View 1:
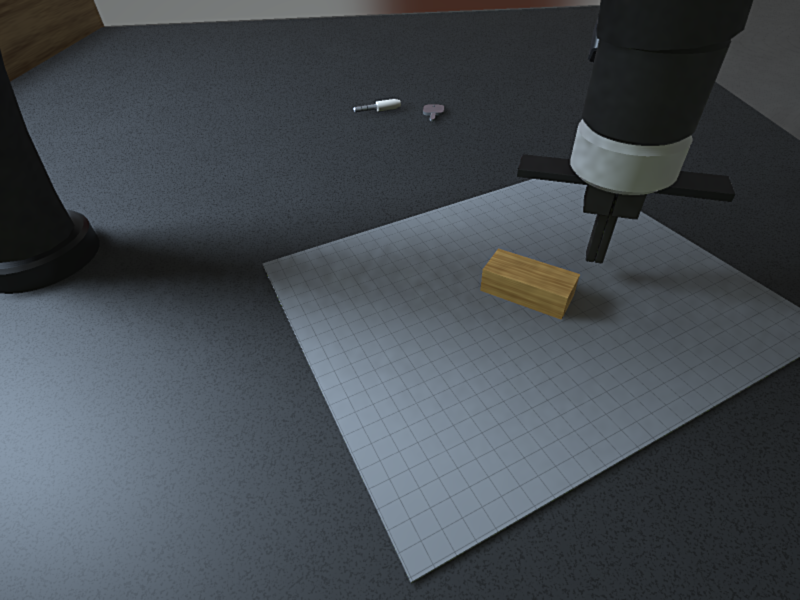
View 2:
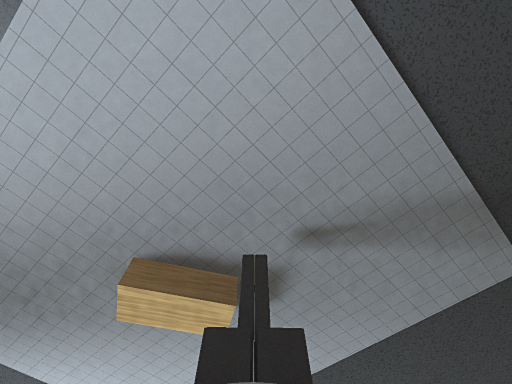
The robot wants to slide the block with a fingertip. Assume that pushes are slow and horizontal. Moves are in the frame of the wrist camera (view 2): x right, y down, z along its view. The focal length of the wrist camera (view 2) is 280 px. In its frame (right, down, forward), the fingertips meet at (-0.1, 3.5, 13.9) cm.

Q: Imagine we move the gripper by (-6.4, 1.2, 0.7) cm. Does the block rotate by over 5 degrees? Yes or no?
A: Yes

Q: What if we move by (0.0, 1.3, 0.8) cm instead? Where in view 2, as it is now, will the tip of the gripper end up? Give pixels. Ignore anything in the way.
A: (254, 283)
